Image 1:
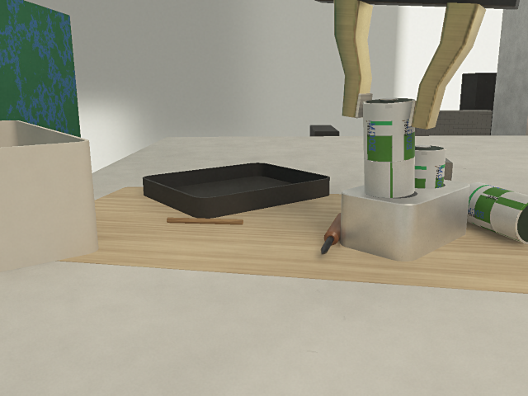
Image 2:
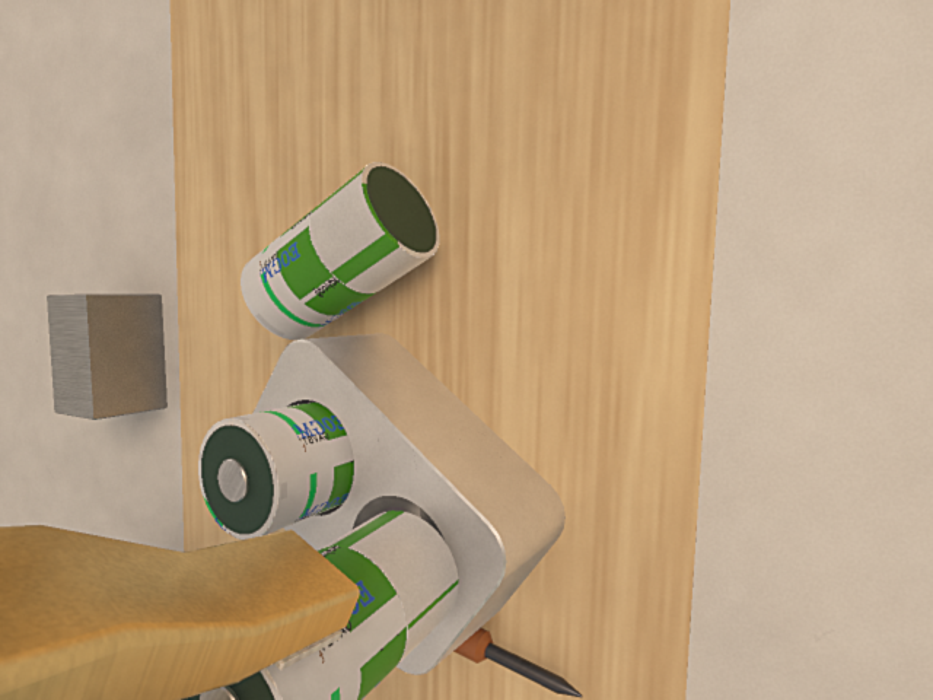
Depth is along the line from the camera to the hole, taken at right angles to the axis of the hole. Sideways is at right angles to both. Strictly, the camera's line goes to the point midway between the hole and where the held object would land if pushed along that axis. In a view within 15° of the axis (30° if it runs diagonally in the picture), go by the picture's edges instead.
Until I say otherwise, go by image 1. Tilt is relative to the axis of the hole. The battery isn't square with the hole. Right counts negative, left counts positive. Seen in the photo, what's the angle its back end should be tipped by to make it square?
-3°
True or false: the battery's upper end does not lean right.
true
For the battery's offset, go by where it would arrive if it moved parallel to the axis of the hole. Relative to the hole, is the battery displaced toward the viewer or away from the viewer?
Toward the viewer
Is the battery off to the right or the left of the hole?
It's off to the left.
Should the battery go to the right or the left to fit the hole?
It should go to the right.
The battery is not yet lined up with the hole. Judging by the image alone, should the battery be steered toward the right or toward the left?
Toward the right
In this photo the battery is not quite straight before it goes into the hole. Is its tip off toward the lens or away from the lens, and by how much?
Away from the lens, 4°
